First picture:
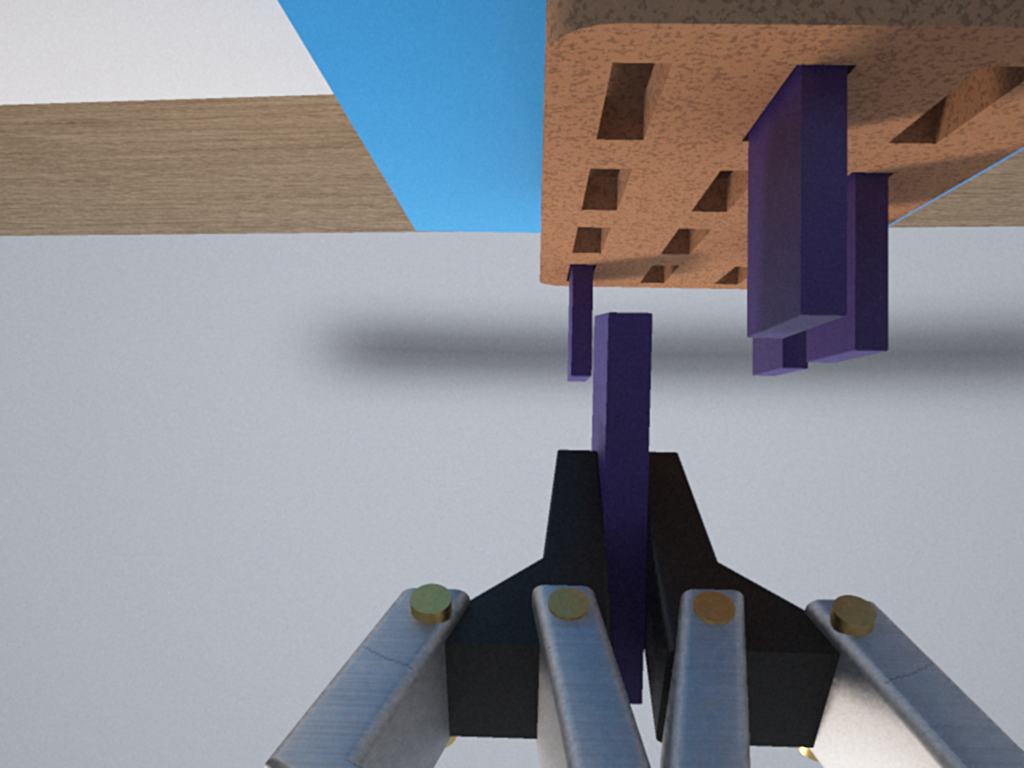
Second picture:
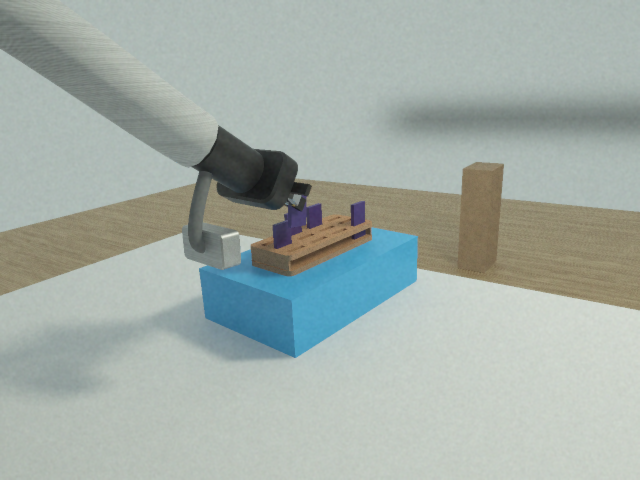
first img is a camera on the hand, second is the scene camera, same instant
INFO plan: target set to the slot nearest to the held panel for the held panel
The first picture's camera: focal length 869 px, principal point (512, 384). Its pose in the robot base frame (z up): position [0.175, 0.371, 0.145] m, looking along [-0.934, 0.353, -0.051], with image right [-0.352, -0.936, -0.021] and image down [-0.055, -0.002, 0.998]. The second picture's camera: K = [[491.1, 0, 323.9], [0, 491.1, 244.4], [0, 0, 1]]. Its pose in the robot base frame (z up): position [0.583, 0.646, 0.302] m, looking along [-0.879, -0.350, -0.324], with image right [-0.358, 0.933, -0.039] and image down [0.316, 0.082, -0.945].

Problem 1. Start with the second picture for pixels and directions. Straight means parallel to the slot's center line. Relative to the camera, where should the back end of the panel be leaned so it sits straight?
Toward the camera
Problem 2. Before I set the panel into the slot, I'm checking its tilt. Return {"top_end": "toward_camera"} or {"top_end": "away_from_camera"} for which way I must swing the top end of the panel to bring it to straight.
{"top_end": "toward_camera"}
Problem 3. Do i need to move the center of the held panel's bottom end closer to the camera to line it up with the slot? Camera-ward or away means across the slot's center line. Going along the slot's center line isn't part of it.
Yes
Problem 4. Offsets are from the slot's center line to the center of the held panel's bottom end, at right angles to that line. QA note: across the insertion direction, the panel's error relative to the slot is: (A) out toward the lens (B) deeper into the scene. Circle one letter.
B
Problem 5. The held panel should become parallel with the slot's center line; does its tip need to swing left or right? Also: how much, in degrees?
4° right
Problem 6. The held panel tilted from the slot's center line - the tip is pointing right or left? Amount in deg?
4° left
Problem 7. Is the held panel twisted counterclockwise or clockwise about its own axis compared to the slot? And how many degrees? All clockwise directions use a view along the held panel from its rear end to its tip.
0°
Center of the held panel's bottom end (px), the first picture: (620, 314)
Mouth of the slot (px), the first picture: (629, 105)
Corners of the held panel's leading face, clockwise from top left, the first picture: (594, 315), (608, 312), (652, 312), (630, 316)
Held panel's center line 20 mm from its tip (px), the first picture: (617, 453)
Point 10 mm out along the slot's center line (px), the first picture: (628, 176)
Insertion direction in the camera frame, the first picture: [0.02, -1.00, 0.05]
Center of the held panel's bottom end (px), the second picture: (297, 226)
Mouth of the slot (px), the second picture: (295, 248)
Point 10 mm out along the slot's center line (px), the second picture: (295, 241)
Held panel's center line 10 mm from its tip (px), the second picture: (297, 218)
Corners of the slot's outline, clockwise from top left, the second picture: (285, 251), (301, 245), (305, 246), (290, 252)
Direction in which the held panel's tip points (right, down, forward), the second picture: [-0.03, 0.97, 0.24]
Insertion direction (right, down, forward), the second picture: [0.04, 0.95, 0.32]
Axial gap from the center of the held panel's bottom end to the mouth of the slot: 28.7 mm
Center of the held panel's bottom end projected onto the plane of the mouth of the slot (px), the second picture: (298, 248)
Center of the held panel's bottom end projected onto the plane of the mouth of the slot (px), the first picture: (623, 116)
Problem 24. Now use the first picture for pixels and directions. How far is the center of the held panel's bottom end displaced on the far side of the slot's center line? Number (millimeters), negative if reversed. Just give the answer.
4.0
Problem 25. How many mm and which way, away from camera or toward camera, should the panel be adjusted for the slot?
4.0 mm toward the camera.
